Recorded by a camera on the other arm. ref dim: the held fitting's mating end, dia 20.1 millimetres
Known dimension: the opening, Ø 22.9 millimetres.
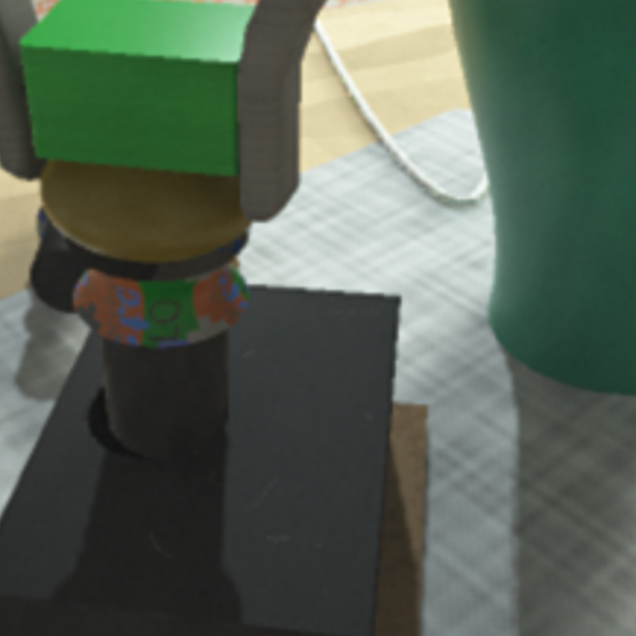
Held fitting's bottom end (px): (169, 419)
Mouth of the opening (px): (152, 410)
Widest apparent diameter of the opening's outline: 132 px
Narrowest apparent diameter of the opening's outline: 86 px
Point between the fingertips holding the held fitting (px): (147, 187)
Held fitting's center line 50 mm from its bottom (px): (153, 142)
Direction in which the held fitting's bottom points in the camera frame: [-0.01, 0.75, 0.66]
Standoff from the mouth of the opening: 2 mm
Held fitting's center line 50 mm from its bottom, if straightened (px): (139, 142)
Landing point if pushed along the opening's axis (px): (170, 427)

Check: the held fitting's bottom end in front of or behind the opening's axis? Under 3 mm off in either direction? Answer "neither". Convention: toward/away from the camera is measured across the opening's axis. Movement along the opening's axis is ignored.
In front

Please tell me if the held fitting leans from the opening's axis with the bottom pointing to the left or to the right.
Left

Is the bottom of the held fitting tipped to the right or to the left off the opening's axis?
Left
